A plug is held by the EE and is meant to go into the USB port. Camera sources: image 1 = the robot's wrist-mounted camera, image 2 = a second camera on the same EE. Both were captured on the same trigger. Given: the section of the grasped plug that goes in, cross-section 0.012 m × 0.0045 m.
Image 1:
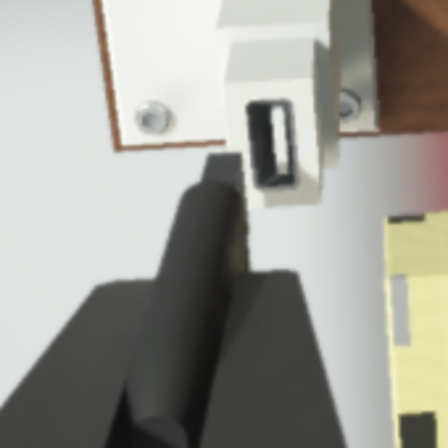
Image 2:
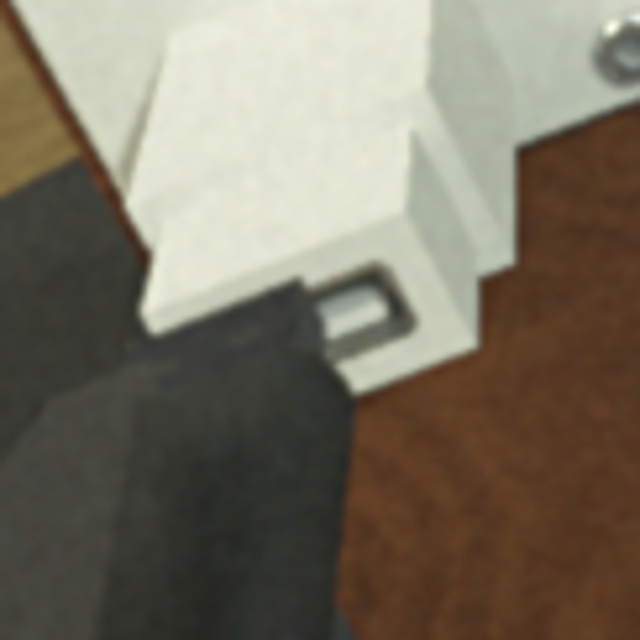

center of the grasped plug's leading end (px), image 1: (229, 192)
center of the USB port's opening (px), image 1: (273, 145)
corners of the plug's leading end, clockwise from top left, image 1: (206, 151), (242, 150), (250, 232), (215, 233)
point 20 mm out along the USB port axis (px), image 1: (263, 228)
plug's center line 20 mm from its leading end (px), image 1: (207, 282)
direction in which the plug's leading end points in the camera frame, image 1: [-0.04, -0.36, 0.93]
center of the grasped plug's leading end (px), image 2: (230, 335)
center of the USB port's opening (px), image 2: (310, 330)
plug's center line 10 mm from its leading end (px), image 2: (213, 416)
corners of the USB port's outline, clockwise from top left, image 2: (208, 334), (380, 267), (411, 325), (241, 392)
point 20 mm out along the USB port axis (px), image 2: (288, 503)
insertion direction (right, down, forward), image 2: [-0.08, -0.37, 0.93]
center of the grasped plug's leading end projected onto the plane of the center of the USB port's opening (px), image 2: (239, 280)
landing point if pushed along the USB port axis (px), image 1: (233, 164)

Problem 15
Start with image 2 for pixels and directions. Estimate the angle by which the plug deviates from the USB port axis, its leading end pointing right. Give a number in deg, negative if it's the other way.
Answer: 1

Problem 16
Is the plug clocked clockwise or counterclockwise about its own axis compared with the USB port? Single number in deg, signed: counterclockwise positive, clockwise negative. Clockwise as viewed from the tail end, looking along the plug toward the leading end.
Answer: 0

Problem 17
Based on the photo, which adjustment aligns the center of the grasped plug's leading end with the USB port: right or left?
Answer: right

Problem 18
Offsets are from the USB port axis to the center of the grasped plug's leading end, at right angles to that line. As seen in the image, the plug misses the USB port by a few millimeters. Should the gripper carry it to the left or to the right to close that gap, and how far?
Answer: To the right, 5.1 mm

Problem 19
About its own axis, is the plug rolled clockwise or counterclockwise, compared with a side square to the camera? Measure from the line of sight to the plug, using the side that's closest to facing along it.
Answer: counterclockwise

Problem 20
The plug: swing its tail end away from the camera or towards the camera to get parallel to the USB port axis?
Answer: away

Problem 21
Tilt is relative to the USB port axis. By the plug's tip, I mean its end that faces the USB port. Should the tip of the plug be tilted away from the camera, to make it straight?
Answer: No

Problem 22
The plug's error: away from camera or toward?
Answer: Toward the camera.

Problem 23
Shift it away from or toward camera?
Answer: Away

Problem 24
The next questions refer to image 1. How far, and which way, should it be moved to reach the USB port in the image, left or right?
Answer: 4.8 mm right

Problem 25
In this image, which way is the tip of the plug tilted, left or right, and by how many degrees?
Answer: Right, 2 degrees

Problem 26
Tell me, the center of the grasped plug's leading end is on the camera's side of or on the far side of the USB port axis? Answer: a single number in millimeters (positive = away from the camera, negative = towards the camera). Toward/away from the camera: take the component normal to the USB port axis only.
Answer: 3.6

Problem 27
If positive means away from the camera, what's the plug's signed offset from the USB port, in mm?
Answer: +3.6 mm
